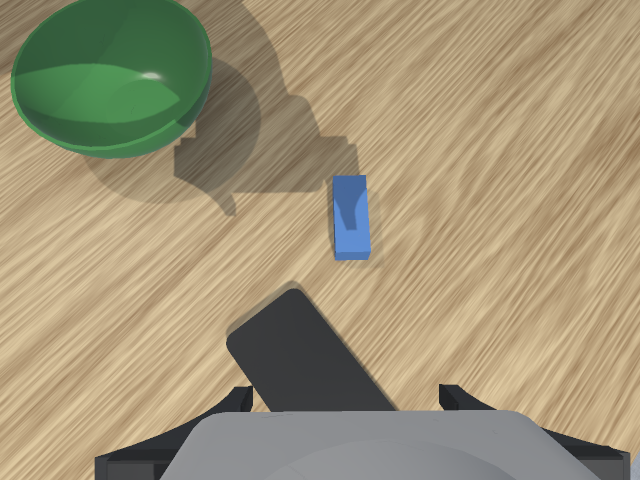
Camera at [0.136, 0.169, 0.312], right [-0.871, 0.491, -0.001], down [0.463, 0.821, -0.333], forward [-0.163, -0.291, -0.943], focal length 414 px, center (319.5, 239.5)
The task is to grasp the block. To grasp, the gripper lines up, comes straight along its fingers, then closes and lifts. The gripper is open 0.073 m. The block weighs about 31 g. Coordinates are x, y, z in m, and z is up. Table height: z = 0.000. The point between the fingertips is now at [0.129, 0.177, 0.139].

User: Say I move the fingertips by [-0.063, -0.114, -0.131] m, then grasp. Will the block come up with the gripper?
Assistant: Yes

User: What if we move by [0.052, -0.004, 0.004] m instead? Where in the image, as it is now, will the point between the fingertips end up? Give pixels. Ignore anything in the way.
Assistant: [219, 458]

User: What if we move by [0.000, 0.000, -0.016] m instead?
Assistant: [343, 393]
